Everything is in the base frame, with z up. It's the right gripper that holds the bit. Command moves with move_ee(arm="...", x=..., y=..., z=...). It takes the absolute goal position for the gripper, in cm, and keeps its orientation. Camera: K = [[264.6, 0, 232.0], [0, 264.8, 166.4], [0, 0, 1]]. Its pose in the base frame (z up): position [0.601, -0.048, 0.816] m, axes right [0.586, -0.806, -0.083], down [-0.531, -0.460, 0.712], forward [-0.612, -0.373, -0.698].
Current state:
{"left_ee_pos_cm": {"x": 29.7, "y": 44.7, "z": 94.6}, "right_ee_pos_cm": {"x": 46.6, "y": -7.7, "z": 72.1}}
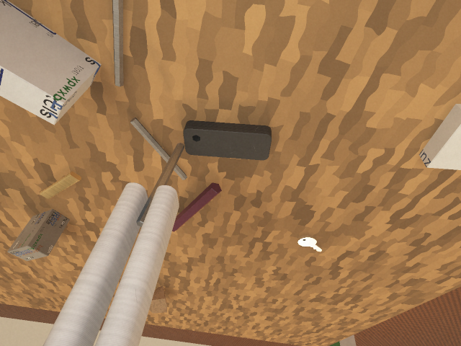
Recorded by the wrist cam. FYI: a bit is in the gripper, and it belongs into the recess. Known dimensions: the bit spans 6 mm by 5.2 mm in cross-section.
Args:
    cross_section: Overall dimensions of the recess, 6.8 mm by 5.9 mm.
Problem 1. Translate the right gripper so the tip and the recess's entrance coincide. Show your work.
Now at {"x": 46.6, "y": -7.7, "z": 72.1}
Move by {"x": 0.7, "y": -0.8, "z": -0.8}
x: 46.6 + 0.7 = 47.3
y: -7.7 - 0.8 = -8.5
z: 72.1 - 0.8 = 71.3
=> move_ee(arm="right", x=47.3, y=-8.5, z=71.3)
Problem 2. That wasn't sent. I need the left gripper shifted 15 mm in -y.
move_ee(arm="left", x=29.7, y=43.2, z=94.6)
